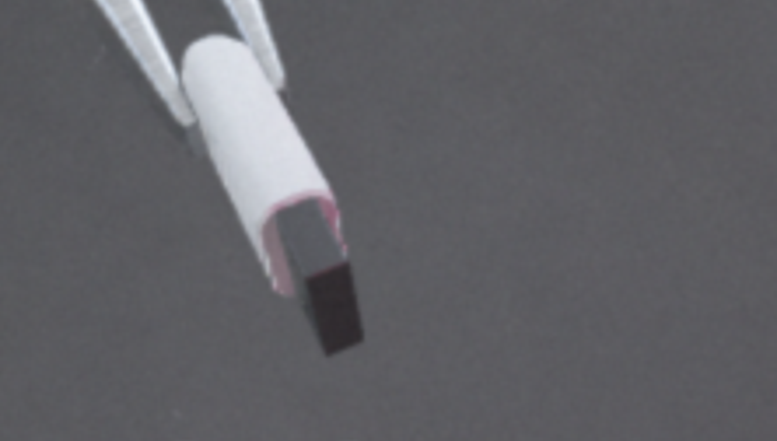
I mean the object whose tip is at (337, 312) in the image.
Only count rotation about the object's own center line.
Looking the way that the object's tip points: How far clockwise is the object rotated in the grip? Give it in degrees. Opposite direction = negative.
+2

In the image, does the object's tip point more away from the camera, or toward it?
toward
